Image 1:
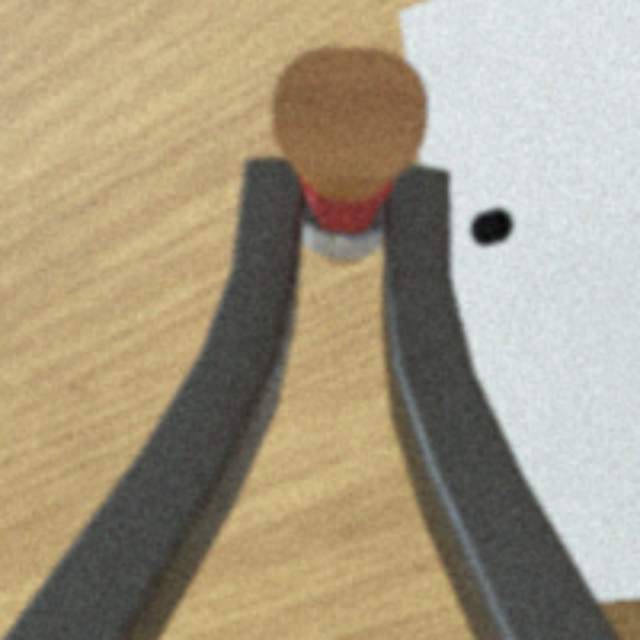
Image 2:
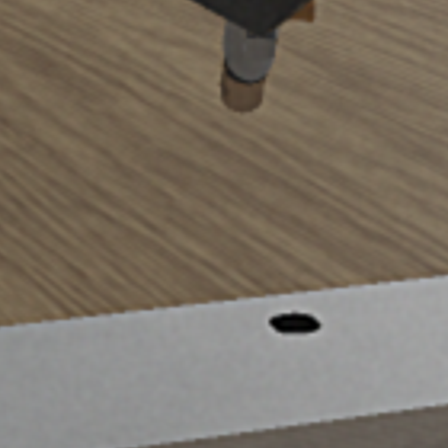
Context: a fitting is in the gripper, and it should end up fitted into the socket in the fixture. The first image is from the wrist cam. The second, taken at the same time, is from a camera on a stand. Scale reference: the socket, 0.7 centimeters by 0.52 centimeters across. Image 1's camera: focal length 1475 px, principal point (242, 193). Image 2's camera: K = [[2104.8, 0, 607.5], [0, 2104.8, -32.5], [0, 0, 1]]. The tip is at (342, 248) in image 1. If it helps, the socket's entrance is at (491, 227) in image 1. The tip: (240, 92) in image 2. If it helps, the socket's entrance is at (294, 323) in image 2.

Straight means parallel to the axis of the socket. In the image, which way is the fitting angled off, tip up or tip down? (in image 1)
Tip down

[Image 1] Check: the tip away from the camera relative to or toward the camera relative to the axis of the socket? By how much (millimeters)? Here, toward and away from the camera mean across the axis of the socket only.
7 mm away

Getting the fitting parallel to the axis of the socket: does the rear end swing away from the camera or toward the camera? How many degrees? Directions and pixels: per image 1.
33° away

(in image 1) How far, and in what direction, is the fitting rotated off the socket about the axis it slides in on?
10 degrees clockwise

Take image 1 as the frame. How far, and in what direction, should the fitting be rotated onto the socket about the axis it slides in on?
10 degrees counterclockwise

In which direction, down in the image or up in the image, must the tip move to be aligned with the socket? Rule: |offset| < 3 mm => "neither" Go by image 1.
Up

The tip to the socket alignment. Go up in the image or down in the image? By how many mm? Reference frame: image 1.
7 mm up
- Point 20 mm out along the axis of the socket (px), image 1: (415, 209)
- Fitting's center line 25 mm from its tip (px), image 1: (345, 205)
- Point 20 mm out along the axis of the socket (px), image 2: (294, 143)
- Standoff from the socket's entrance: 24 mm
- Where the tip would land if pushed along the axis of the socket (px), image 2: (242, 300)
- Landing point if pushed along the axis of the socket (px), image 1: (438, 265)
